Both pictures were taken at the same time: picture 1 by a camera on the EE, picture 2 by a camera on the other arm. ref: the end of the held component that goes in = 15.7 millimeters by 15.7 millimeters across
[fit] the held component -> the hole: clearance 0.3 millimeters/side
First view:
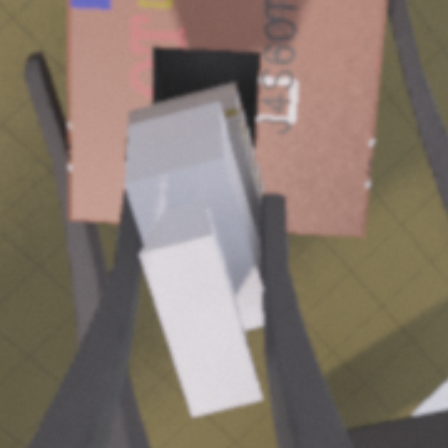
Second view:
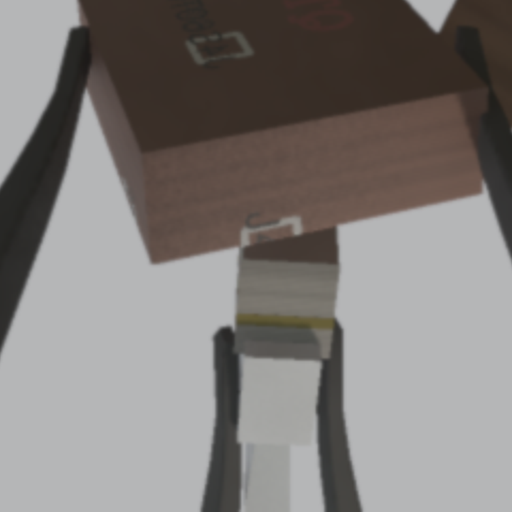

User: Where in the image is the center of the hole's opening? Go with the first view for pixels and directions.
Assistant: [205, 98]
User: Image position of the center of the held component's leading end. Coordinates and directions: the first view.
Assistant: [196, 144]
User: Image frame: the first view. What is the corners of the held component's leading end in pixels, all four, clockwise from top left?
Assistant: [132, 111], [232, 84], [258, 176], [161, 202]
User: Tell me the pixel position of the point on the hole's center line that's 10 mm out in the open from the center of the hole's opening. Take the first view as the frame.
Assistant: [201, 127]
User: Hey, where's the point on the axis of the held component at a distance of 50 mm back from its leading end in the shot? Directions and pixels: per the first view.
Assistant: [201, 306]
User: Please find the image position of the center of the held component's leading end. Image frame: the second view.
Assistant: [290, 230]
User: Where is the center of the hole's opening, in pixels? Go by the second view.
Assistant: [287, 141]
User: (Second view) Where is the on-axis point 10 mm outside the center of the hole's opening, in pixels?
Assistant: [289, 195]
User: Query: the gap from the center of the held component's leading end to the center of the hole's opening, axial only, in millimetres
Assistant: 18 mm
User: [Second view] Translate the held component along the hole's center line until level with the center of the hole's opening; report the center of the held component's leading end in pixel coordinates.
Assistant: [287, 137]
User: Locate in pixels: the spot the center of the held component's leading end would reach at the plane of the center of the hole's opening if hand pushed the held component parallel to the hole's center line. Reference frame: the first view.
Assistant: [203, 92]
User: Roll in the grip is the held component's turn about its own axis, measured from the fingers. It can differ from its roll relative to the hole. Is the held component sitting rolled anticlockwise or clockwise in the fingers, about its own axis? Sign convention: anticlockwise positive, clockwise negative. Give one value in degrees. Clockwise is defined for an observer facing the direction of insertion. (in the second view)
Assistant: 18
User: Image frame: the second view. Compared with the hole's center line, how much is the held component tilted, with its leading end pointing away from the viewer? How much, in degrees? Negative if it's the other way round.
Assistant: -4
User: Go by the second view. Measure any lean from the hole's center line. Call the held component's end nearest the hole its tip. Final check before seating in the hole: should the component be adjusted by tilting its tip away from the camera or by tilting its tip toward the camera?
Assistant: It should be adjusted by tilting its tip 4° away from the camera.
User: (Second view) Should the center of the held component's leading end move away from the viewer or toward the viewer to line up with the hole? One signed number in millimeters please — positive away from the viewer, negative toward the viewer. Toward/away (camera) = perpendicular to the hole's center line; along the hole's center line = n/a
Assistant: -1
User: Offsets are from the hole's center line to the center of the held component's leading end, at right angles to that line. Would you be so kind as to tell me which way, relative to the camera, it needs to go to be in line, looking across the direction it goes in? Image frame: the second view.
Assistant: Toward the camera
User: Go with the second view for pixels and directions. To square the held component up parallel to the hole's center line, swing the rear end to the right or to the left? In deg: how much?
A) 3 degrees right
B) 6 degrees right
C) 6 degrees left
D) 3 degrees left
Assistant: B
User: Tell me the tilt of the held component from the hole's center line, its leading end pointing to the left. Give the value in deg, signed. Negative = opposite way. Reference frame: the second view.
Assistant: -6
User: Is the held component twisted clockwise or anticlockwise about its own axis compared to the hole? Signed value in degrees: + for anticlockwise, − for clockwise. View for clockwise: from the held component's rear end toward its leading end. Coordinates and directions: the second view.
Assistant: 18
